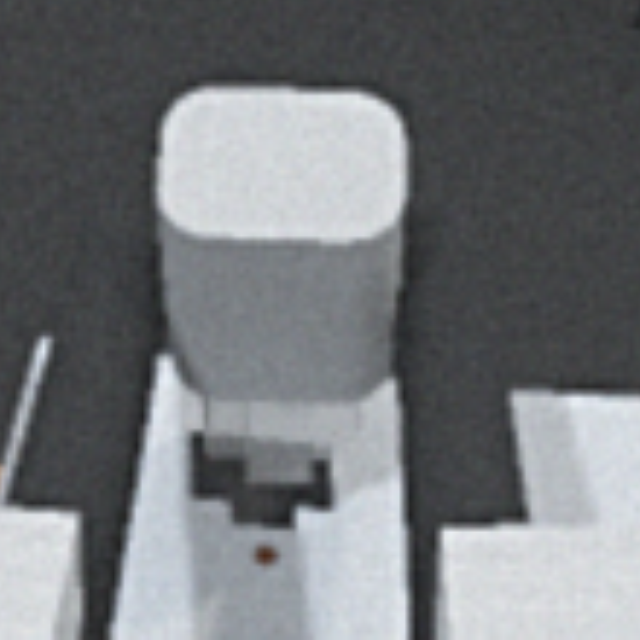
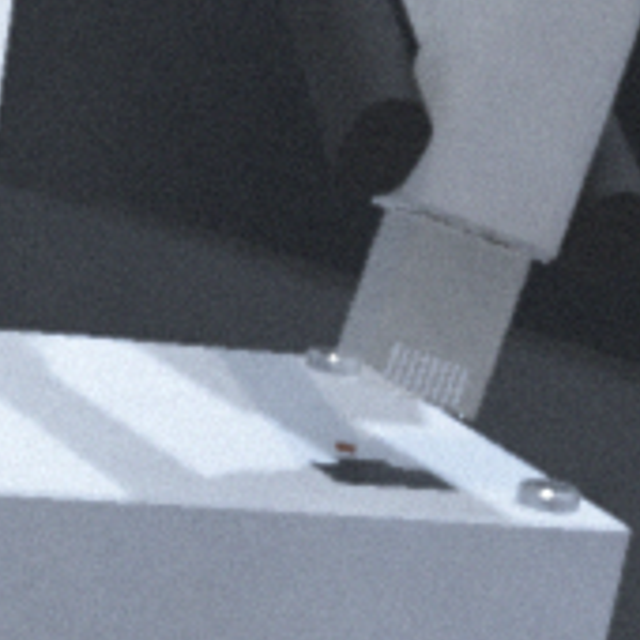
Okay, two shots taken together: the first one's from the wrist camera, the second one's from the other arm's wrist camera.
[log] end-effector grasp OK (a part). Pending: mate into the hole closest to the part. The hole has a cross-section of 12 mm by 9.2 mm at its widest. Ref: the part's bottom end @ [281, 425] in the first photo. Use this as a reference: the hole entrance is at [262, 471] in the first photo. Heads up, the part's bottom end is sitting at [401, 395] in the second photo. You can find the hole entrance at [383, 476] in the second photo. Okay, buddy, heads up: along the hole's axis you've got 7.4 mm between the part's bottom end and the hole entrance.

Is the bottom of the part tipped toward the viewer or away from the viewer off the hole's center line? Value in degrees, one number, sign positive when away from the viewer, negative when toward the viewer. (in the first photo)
12
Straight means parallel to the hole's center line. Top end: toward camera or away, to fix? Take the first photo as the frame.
away
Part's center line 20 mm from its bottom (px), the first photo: [281, 303]
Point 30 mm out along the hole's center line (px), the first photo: [358, 258]
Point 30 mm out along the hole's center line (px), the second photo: [449, 135]
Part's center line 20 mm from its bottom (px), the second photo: [479, 175]
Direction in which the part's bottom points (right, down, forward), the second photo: [-0.33, 0.94, 0.12]
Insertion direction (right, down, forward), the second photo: [-0.16, 0.93, 0.33]
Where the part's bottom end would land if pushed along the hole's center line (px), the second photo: [385, 476]
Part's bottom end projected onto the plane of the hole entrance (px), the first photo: [260, 471]
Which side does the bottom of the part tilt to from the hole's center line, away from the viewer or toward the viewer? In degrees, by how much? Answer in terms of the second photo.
Toward, 13°
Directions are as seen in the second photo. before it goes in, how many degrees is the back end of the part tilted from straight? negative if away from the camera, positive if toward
-13°
